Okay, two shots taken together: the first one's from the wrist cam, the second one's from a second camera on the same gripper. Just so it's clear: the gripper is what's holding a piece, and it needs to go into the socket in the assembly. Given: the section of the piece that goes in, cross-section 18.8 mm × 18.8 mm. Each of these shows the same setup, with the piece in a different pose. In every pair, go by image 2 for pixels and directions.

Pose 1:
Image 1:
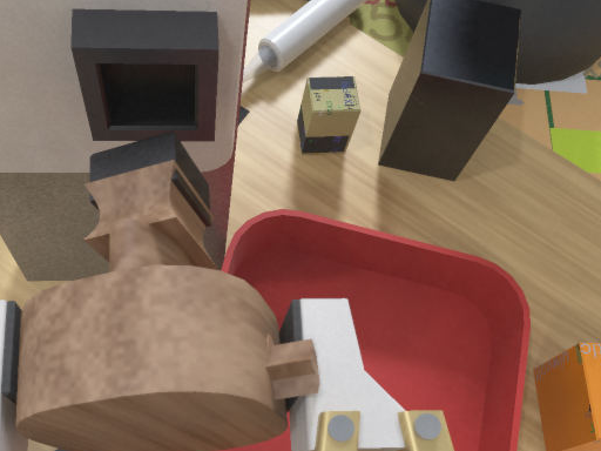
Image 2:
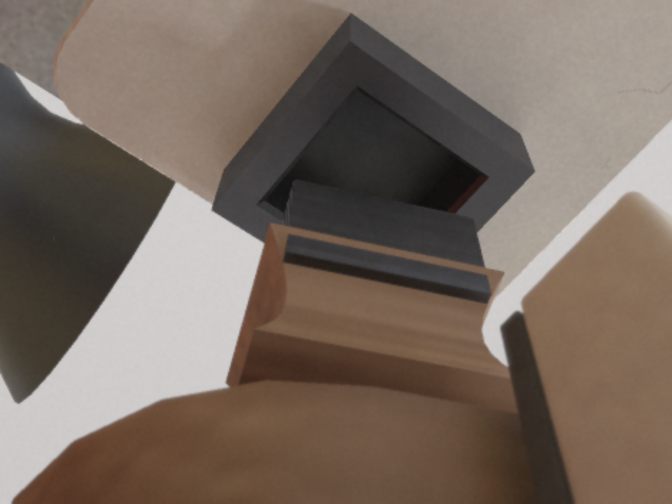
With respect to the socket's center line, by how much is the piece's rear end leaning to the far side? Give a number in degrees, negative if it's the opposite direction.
2

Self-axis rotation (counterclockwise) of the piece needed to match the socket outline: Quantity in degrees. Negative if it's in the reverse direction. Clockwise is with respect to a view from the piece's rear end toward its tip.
-22

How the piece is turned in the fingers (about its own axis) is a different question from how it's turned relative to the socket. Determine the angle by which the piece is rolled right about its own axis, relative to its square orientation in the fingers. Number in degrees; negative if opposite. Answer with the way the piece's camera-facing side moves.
-22
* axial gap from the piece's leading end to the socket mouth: 16.0 mm

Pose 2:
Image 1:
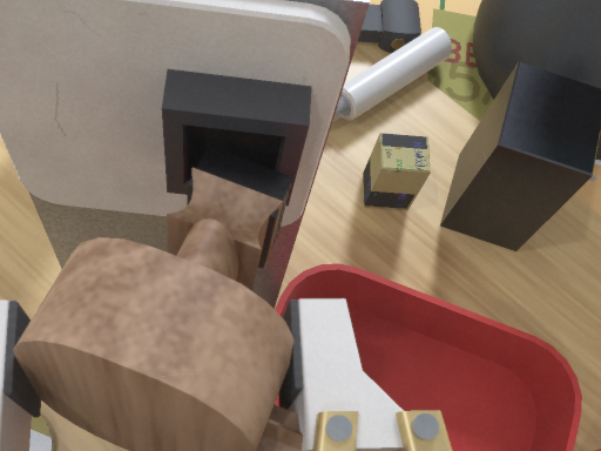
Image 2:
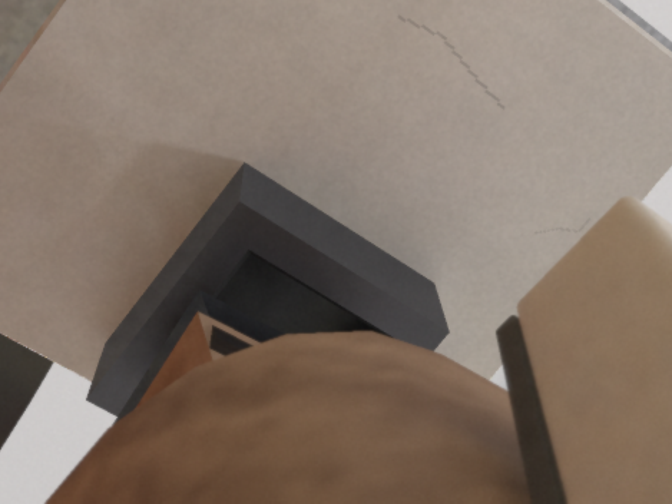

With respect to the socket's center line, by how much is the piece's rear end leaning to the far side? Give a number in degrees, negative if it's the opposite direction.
-11

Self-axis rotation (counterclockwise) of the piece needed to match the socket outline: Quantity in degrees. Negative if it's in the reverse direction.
0

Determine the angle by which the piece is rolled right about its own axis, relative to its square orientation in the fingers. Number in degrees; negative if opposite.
2
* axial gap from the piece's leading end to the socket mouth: 4.0 mm
